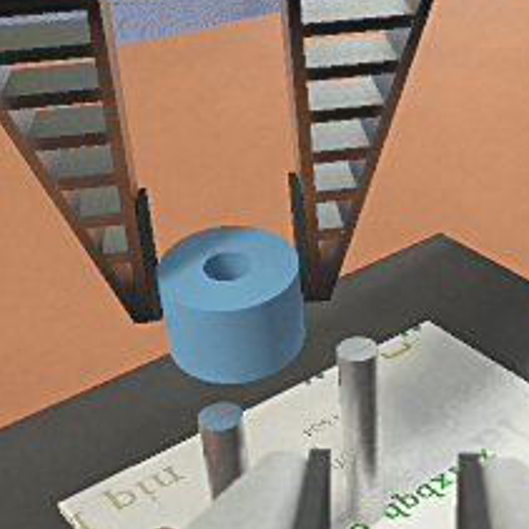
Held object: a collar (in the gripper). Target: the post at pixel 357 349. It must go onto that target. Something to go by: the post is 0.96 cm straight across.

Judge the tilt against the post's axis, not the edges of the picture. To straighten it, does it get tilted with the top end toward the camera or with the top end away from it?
Top away
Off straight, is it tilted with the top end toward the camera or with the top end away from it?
Top toward
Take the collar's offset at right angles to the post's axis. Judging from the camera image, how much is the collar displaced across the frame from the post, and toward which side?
26.9 mm toward the left
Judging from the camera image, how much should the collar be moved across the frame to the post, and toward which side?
26.9 mm toward the right
